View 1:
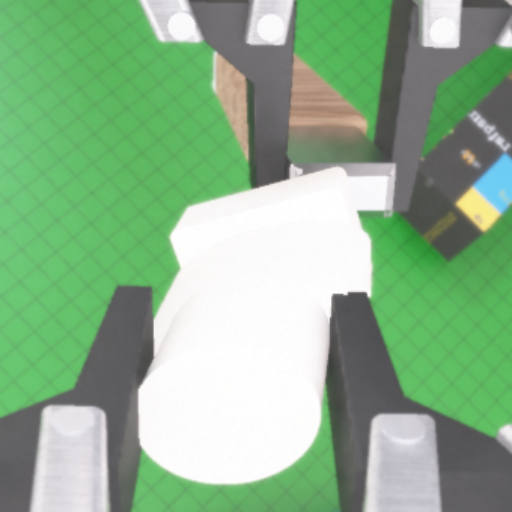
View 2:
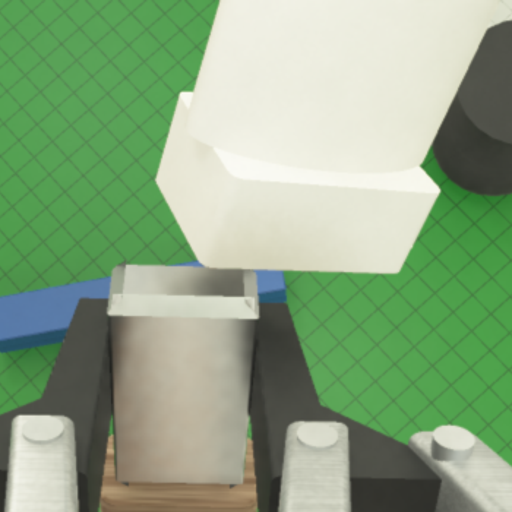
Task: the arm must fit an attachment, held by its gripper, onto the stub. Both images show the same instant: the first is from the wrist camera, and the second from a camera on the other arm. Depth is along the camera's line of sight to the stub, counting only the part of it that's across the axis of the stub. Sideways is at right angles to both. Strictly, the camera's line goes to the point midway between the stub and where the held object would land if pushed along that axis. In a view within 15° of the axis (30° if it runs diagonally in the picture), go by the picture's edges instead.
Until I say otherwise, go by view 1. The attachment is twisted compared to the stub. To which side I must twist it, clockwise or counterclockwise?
Clockwise
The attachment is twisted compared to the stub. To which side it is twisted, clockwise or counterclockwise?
Counterclockwise
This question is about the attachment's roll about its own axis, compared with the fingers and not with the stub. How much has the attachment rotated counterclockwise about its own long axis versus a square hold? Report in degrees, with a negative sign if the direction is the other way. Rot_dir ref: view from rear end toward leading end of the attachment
19
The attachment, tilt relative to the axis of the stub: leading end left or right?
right
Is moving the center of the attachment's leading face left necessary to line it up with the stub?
no
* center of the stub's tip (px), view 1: [344, 193]
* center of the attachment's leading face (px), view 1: [278, 239]
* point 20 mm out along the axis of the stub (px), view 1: [368, 226]
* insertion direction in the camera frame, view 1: [-0.12, -0.42, 0.90]
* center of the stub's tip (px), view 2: [184, 280]
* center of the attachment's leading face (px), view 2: [277, 226]
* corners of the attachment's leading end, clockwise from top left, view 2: [152, 177], [338, 191], [402, 275], [201, 269]
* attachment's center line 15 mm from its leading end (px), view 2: [315, 127]
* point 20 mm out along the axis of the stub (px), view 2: [187, 145]
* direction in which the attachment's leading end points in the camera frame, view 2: [-0.27, 0.74, 0.62]
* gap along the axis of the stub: 4 mm
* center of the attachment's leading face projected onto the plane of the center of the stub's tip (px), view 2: [274, 250]
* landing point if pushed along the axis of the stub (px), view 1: [275, 232]
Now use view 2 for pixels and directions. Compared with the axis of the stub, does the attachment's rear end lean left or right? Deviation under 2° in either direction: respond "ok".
right
